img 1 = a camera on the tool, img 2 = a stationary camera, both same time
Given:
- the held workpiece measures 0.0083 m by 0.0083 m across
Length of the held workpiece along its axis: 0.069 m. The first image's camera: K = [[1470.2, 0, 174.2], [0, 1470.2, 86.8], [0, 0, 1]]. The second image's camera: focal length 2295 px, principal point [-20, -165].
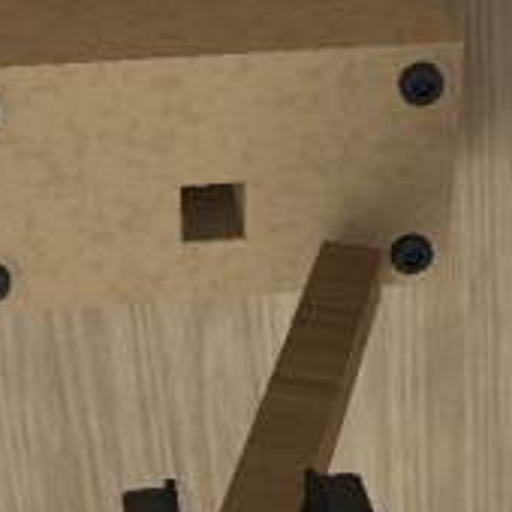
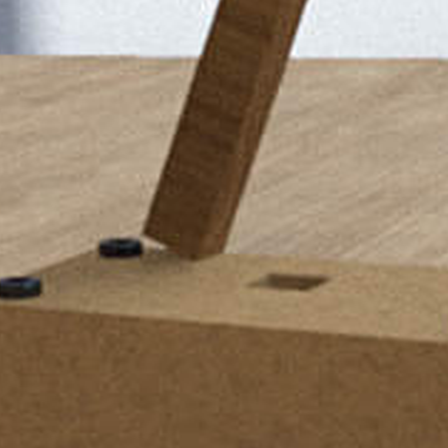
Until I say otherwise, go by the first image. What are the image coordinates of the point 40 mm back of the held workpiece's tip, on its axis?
[286, 461]
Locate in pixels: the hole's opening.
[213, 213]
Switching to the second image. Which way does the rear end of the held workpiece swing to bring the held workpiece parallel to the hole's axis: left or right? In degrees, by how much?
Left, 20°
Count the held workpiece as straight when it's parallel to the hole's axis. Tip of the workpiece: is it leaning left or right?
Left.
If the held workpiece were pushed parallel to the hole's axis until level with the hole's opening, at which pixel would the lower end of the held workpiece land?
[183, 257]
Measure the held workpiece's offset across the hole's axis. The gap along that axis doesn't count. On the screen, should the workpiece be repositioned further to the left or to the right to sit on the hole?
It should be repositioned further to the right.
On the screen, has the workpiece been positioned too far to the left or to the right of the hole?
It has been positioned too far to the left.
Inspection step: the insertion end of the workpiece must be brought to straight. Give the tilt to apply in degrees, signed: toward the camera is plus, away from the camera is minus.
9°
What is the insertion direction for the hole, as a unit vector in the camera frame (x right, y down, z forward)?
[0.04, 1.00, 0.01]
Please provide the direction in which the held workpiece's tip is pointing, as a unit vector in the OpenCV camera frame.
[-0.29, 0.94, 0.18]
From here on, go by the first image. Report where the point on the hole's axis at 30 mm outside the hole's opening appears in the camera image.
[242, 344]
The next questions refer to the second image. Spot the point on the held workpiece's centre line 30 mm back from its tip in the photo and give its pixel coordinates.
[254, 28]
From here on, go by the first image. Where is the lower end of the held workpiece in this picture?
[351, 269]
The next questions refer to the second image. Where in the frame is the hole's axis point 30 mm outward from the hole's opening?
[276, 34]
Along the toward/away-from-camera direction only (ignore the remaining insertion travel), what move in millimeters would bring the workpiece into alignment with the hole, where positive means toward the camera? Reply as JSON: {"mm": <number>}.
{"mm": 16.5}
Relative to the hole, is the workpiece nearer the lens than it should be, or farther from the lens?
Farther
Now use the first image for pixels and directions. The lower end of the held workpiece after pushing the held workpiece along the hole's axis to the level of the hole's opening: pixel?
[349, 262]
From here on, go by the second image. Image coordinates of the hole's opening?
[287, 281]
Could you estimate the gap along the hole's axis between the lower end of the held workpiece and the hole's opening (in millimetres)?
1.8 mm
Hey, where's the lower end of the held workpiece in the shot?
[182, 243]
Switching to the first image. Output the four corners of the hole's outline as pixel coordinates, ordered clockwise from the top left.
[180, 187], [246, 183], [246, 239], [182, 243]
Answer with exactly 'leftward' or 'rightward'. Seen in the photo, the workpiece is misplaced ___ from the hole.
rightward
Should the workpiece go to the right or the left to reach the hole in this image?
The left
